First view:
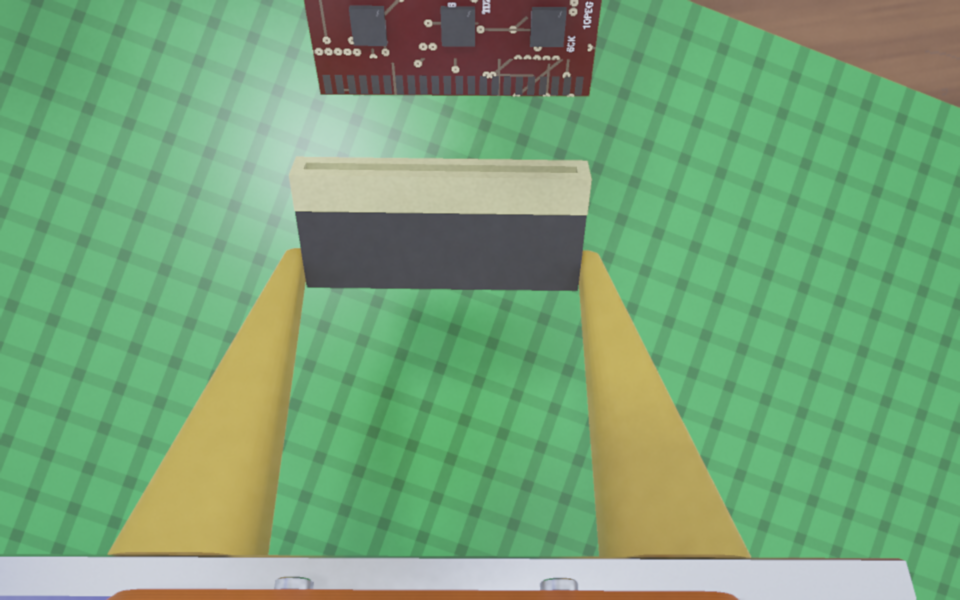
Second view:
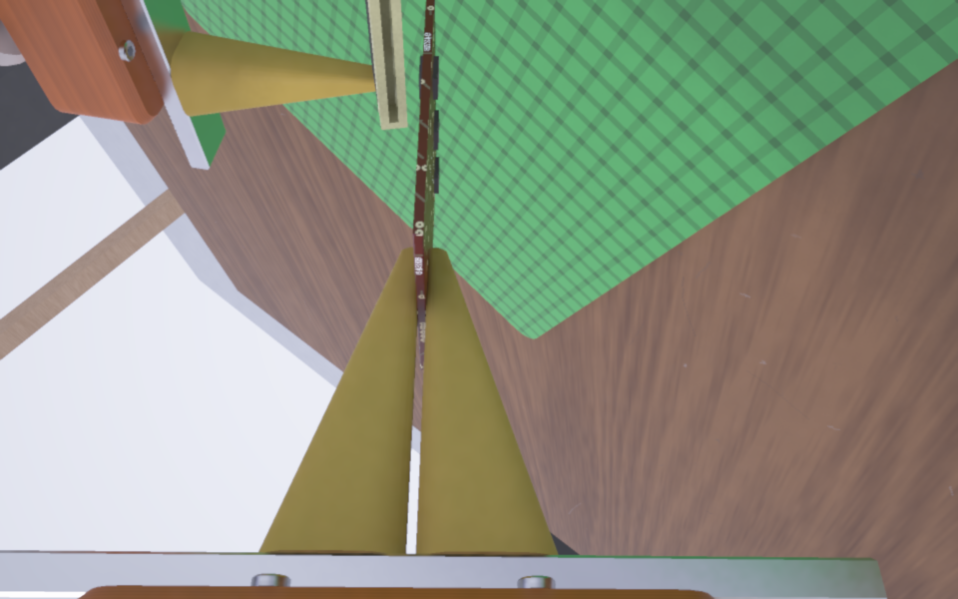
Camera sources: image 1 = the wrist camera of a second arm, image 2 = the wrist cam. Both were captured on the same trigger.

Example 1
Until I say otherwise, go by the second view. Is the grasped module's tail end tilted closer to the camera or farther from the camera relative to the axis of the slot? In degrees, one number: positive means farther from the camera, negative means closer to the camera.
-2
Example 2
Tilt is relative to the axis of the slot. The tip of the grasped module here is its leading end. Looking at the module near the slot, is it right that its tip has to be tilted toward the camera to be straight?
Yes
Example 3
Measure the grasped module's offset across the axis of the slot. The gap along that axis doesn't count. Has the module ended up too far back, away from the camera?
Yes
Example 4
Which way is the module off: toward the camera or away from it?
Away from the camera, 3.1 mm.
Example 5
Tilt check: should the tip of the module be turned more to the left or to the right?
left
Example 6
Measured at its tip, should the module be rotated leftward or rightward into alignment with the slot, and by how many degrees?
Leftward, 10°
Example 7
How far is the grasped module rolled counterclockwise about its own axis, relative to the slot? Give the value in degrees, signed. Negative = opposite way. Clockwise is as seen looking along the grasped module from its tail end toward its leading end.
0
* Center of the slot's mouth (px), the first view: (441, 167)
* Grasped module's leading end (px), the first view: (455, 93)
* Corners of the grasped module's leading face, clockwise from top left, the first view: (323, 90), (586, 91), (587, 97), (322, 95)
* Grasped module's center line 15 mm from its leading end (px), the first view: (453, 10)
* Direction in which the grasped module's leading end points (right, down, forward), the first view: [-0.01, 0.66, 0.75]
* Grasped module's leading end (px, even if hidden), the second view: (432, 82)
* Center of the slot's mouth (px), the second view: (388, 46)
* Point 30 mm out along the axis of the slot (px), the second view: (406, 150)
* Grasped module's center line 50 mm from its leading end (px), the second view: (423, 278)
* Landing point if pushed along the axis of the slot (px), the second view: (425, 51)
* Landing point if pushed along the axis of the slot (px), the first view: (455, 145)
